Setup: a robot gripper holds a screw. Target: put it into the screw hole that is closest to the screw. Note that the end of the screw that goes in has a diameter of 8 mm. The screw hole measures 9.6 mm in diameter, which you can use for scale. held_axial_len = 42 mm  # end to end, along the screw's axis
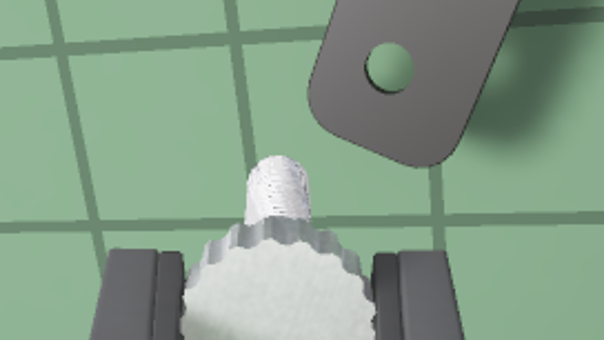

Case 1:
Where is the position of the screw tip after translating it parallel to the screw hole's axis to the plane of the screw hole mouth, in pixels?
x=389, y=64

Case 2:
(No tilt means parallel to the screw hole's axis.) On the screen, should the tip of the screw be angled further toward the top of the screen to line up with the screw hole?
No

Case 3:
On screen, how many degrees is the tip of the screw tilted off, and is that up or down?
2°, up

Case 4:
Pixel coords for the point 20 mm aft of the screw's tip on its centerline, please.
x=278, y=243

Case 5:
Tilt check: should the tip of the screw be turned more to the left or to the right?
right

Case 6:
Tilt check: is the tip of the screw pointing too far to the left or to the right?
left

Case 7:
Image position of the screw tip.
x=278, y=183

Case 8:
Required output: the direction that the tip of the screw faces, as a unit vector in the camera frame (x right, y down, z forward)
[-0.02, -0.48, 0.87]

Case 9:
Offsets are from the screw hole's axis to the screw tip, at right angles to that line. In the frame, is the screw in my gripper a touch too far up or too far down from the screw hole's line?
up

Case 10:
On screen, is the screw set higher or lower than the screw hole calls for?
higher

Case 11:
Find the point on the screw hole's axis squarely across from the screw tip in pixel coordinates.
x=277, y=189

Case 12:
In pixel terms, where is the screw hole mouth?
x=389, y=69

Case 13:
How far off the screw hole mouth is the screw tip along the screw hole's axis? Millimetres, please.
75.0 mm

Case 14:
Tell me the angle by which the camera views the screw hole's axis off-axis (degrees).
16

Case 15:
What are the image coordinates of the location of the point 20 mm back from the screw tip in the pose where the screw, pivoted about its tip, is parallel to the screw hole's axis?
x=228, y=236
